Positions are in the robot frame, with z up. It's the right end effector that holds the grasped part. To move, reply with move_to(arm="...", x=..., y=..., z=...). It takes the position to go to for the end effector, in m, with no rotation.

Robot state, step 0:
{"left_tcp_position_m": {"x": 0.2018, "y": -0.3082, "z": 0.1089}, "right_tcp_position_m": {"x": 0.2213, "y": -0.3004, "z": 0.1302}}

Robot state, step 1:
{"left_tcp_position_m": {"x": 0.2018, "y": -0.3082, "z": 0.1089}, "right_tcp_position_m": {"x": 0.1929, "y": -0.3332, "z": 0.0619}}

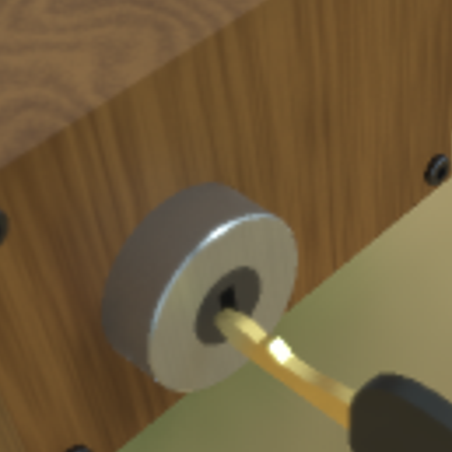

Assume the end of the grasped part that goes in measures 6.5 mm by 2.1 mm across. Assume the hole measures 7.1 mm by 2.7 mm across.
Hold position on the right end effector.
move_to(arm="right", x=0.1929, y=-0.3332, z=0.0619)
